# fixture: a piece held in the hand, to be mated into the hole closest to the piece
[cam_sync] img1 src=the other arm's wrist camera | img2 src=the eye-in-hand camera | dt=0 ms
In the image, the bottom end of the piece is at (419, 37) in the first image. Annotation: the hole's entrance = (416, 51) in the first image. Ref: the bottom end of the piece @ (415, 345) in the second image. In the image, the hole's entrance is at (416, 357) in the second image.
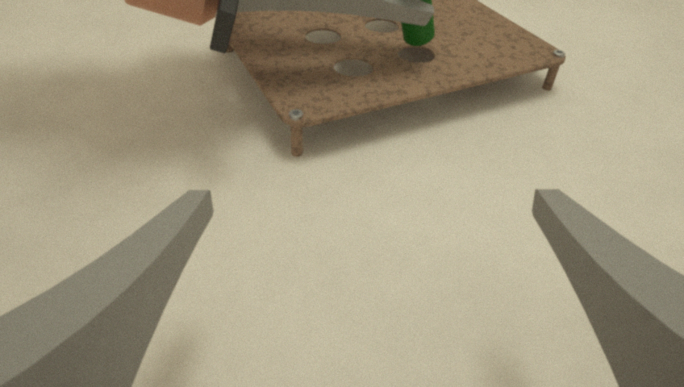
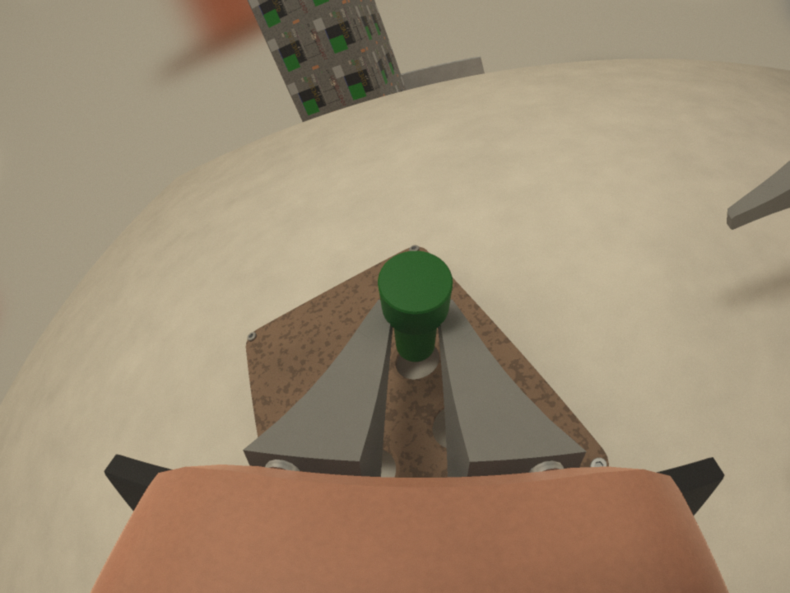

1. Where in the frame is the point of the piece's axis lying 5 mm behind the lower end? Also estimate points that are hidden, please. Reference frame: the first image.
(418, 29)
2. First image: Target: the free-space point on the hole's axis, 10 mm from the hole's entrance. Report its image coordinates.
(419, 33)
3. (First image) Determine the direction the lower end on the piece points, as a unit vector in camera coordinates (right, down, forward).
[0.22, 0.53, 0.82]
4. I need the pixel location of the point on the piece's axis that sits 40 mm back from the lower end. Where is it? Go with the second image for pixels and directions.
(415, 293)
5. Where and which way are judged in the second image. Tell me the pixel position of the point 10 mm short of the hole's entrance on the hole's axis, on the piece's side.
(409, 343)
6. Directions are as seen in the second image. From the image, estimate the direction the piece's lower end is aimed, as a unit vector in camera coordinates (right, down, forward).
[0.05, 0.50, 0.86]
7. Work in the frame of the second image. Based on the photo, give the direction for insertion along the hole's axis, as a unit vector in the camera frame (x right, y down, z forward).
[0.30, 0.69, 0.66]
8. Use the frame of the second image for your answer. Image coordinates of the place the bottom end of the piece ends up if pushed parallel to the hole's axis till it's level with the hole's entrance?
(420, 357)
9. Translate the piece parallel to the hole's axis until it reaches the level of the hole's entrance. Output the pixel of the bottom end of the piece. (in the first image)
(416, 53)
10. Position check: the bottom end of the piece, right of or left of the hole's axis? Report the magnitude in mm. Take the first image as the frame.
0 mm
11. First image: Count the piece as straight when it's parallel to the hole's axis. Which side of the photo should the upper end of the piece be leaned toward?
The right.
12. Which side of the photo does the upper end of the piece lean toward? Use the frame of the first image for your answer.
The left.
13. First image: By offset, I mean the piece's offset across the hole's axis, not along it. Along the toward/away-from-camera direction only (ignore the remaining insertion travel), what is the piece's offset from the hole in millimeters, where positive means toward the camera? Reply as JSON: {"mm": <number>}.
{"mm": 2}
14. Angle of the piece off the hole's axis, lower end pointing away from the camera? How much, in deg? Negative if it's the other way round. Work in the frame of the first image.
18
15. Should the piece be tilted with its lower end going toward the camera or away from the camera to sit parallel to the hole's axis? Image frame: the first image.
toward
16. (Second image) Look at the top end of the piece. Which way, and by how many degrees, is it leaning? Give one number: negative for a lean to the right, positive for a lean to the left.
-9°
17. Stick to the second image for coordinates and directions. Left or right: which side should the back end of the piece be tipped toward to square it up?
Left
